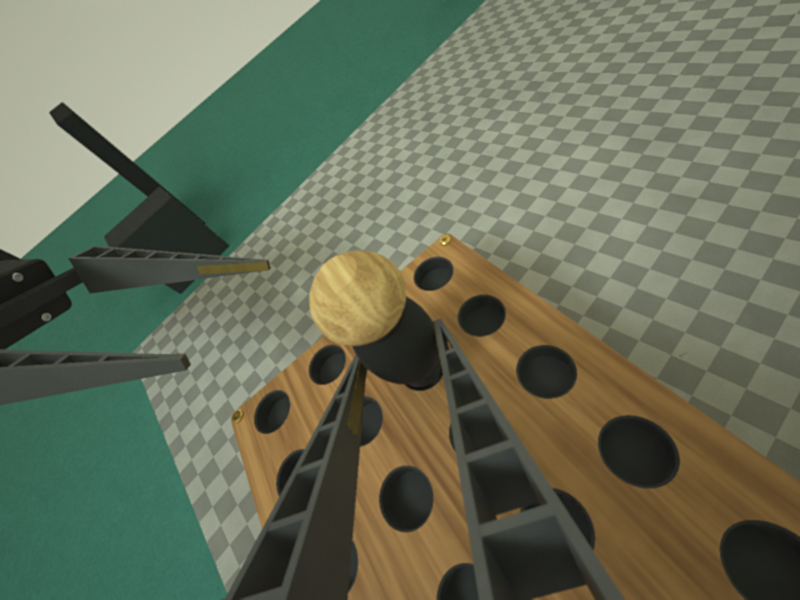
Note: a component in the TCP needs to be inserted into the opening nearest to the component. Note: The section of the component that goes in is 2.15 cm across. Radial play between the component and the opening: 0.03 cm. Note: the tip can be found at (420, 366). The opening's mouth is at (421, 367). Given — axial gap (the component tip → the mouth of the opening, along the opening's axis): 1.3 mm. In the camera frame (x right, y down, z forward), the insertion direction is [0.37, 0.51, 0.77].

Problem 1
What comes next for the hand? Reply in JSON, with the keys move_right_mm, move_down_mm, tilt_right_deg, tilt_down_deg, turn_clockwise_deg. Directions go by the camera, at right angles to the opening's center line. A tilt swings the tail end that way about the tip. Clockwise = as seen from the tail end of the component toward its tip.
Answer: {"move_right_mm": 0.0, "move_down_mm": -0.1, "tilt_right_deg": 0, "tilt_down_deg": 0, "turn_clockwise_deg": 0}
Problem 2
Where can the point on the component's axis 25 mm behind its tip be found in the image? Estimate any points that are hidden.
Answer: (401, 345)
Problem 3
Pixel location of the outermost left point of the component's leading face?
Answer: (401, 369)
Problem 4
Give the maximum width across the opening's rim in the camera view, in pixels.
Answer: 45 px
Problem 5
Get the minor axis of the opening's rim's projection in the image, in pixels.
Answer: 40 px
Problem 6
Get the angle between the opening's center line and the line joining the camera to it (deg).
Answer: 28.5°
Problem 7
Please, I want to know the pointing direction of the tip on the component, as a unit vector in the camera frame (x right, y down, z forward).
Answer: [0.37, 0.51, 0.78]
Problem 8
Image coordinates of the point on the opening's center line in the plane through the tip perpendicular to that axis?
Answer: (420, 366)
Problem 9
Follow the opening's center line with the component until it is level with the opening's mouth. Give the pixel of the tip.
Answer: (421, 367)
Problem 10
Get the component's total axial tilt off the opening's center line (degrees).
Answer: 0.3°
